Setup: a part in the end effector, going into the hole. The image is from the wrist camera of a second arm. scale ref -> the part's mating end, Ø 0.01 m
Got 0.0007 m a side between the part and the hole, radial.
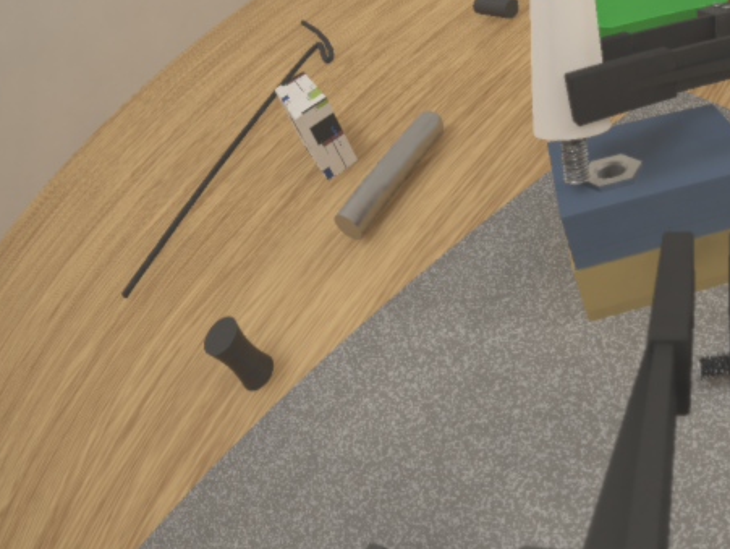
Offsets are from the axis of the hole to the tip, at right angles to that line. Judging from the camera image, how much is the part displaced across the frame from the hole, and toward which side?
13.1 mm toward the left

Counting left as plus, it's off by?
13.1 mm

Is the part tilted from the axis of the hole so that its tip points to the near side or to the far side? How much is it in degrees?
Near side, 8°

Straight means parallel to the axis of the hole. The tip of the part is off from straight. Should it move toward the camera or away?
away

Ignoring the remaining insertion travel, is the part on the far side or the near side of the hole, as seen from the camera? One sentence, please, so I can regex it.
It is on the near side.

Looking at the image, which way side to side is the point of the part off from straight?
Left

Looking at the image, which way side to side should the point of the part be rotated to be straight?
Right
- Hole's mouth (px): (610, 169)
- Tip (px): (577, 179)
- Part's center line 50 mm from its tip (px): (565, 45)
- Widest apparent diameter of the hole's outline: 30 px
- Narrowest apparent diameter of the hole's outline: 14 px
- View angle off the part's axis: 70°
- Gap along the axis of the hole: 1.0 mm
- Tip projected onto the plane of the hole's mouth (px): (577, 181)
